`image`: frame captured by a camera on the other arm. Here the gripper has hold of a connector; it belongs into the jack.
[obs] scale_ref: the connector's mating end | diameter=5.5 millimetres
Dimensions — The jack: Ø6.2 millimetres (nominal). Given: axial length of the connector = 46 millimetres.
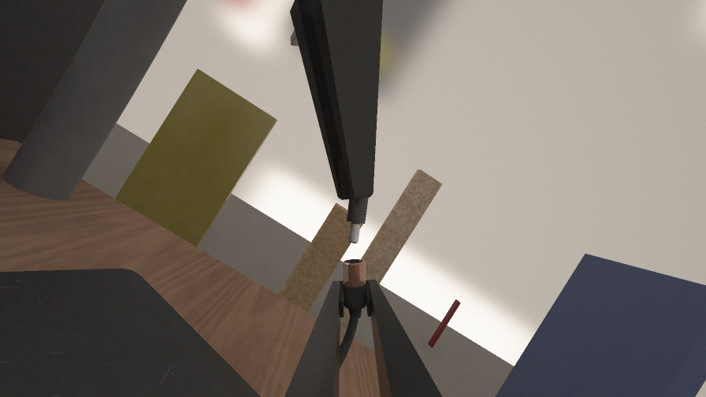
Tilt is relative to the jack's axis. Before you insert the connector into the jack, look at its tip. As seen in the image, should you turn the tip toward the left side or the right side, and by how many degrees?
The right side, 9 degrees
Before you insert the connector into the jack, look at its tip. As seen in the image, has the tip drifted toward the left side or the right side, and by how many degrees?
The left side, 9 degrees
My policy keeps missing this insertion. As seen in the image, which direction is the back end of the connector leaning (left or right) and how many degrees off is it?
Right, 9 degrees
